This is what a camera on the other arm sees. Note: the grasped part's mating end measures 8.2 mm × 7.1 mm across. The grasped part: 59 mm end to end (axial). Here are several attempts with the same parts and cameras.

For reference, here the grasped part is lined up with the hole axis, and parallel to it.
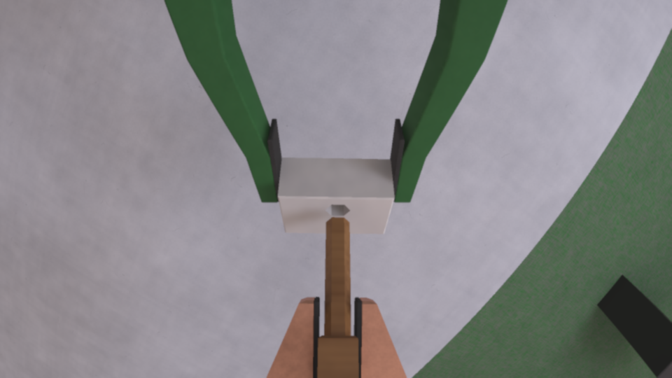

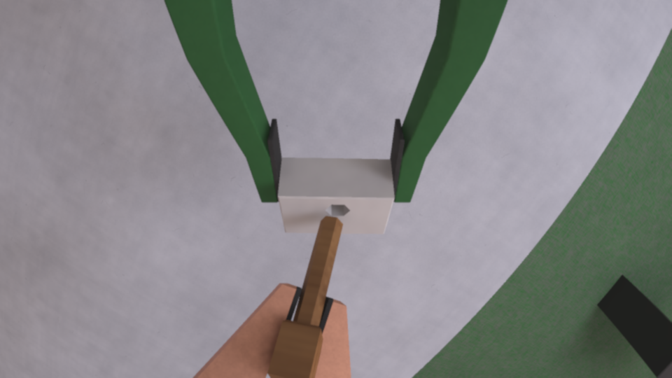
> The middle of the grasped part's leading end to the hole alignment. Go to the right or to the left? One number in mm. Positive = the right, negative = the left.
2.1

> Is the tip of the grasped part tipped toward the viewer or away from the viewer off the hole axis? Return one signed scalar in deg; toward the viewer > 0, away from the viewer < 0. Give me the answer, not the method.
-7

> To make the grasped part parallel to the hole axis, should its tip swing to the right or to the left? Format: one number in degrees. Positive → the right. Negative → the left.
-11

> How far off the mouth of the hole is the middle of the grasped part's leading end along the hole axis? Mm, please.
3.0 mm

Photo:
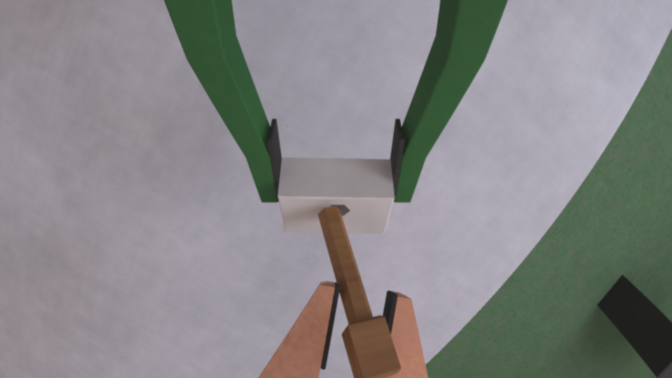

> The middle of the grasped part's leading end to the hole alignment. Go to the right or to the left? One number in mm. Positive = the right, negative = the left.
3.1

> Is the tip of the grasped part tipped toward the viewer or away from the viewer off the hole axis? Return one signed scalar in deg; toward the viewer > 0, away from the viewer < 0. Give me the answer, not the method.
1

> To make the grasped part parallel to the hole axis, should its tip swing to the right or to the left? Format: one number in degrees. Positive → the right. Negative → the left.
15

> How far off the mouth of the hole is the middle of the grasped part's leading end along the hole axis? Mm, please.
1.2 mm

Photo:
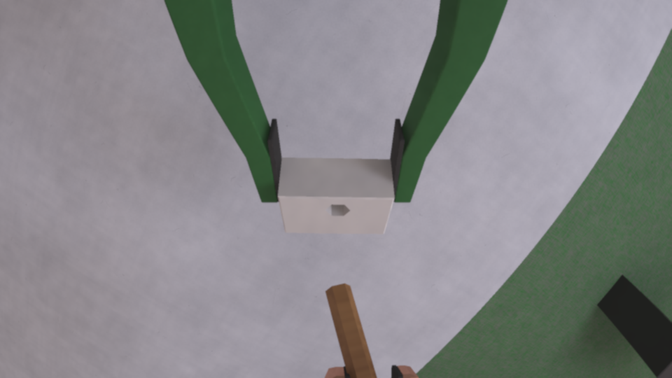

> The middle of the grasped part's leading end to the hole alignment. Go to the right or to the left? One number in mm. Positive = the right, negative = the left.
0.0

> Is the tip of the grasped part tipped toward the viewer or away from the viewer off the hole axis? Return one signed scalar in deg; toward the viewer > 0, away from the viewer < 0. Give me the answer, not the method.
0

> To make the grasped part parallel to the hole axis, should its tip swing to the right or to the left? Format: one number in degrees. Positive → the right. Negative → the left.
14

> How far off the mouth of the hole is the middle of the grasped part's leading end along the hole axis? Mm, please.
28.8 mm

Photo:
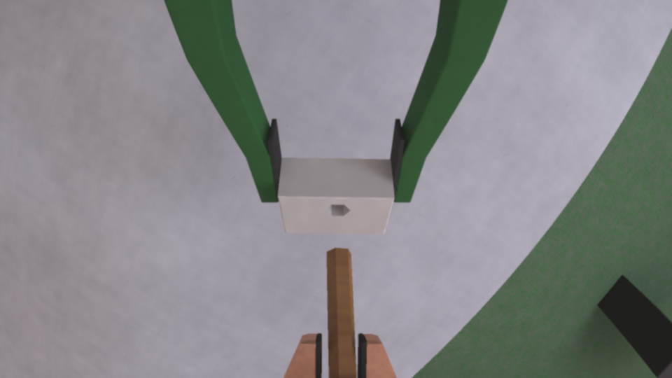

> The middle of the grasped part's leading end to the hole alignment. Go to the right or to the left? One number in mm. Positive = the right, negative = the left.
-0.4

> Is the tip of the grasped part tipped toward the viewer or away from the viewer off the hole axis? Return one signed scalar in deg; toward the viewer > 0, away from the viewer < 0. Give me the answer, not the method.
0

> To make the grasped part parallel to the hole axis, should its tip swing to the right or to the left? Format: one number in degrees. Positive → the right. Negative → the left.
2

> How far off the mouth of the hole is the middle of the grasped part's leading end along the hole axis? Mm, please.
18.0 mm

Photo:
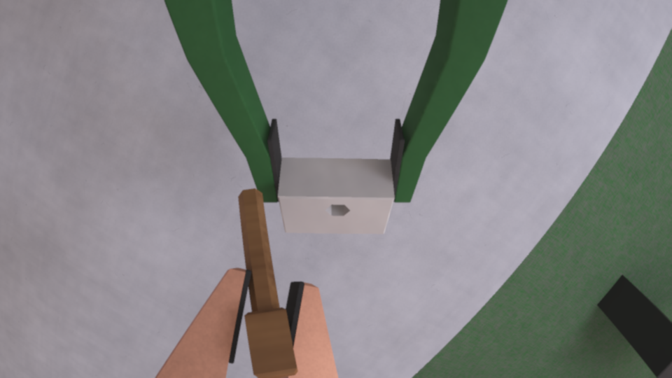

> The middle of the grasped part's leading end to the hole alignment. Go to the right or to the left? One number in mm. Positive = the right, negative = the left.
30.3

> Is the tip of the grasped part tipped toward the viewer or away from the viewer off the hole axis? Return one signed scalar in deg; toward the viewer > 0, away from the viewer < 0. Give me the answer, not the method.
0

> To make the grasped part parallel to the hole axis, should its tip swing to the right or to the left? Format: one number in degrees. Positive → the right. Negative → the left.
13

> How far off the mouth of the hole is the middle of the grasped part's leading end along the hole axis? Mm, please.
1.1 mm

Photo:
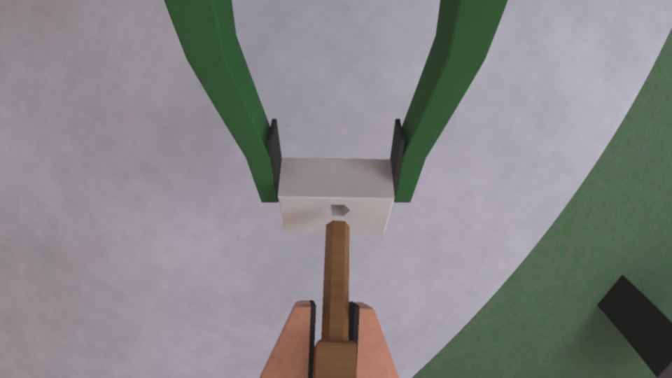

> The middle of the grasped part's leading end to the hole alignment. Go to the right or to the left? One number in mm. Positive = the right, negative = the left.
0.0

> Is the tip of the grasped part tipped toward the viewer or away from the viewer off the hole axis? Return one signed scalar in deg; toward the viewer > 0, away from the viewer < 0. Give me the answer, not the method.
0

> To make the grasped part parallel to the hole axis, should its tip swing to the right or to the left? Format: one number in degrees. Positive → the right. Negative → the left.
-1

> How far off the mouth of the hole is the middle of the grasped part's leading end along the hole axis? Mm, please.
6.2 mm

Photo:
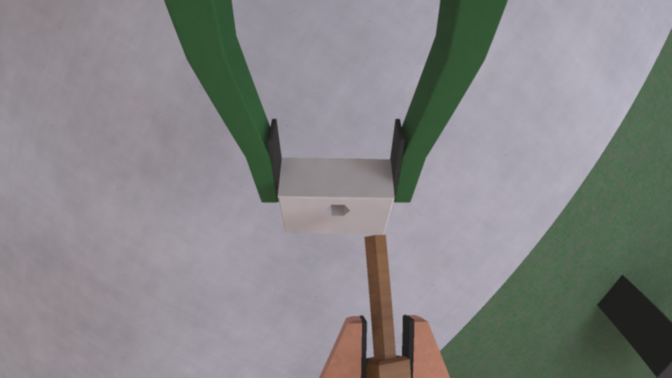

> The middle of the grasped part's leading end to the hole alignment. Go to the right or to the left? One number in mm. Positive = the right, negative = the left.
-12.5

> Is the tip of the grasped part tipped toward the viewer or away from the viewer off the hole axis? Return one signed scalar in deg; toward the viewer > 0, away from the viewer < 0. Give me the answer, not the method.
18

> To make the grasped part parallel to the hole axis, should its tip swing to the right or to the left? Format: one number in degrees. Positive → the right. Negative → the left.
3

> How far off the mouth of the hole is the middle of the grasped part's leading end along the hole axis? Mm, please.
11.4 mm
